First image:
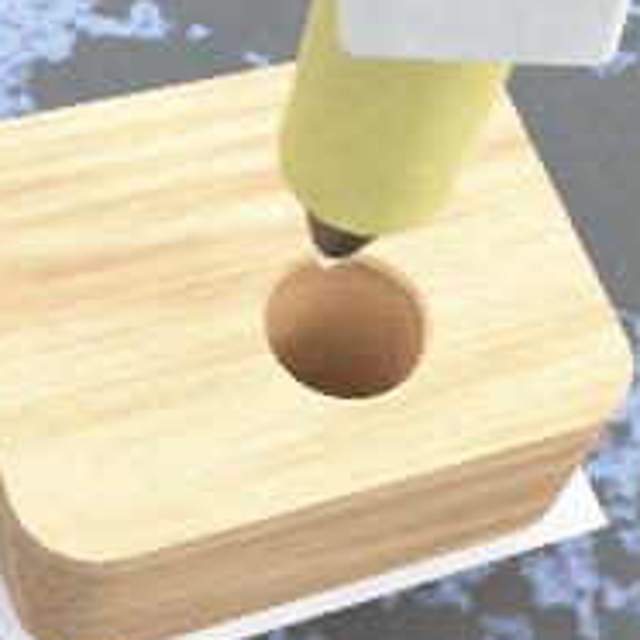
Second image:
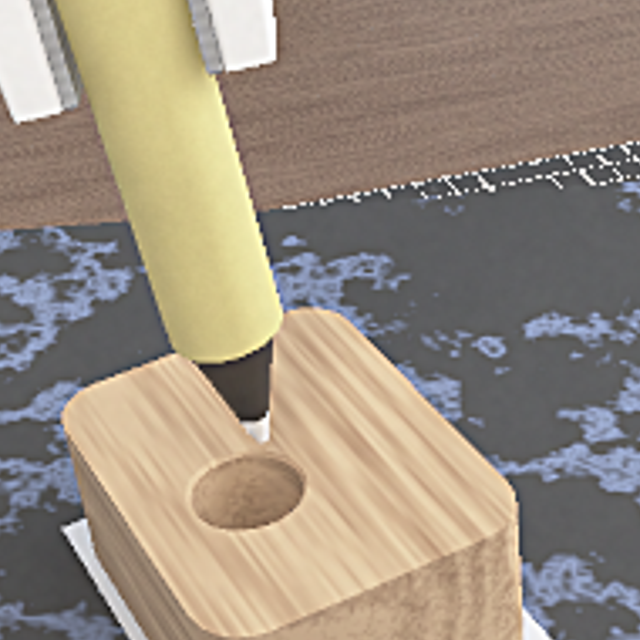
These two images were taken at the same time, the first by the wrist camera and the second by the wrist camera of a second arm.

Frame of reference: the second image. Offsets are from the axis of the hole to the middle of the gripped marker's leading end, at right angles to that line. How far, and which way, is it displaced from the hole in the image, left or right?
4.0 mm right
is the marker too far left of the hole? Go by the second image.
no
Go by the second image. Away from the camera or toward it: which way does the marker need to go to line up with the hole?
toward
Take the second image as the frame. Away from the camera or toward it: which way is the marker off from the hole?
away
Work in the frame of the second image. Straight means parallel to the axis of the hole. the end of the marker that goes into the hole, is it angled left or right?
right
